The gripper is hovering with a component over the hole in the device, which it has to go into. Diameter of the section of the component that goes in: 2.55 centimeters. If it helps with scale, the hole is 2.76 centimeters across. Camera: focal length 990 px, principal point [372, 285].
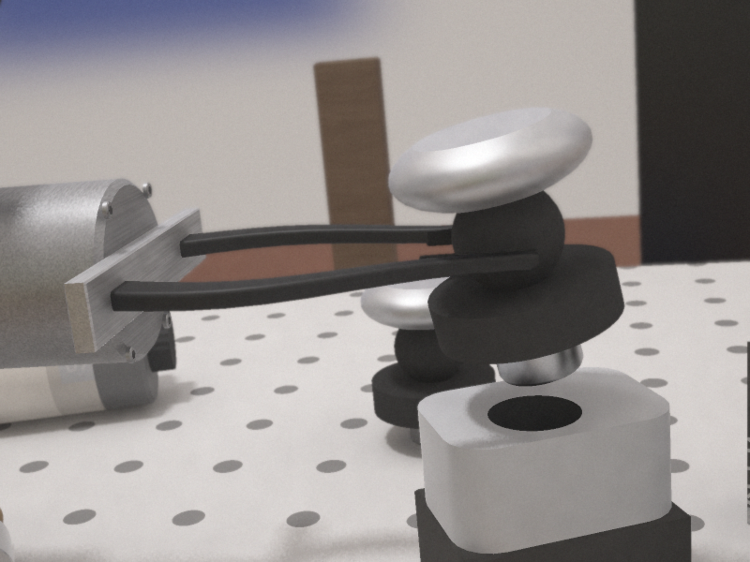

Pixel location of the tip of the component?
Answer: [541, 367]

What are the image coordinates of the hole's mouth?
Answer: [534, 412]

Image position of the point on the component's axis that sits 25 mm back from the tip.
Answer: [522, 290]

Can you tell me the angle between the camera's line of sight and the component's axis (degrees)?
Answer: 66.3

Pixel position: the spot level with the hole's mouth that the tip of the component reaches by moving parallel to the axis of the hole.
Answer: [543, 402]

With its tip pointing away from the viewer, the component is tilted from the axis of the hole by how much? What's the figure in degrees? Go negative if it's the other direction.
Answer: 4.4

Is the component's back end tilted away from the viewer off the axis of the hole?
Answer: No

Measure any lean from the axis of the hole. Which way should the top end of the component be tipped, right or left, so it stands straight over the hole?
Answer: It should be tipped right.

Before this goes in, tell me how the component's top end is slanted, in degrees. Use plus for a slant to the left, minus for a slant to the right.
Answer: +10.3°

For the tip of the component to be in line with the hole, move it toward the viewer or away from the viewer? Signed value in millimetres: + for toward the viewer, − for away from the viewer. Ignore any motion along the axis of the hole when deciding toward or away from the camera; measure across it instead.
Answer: 8
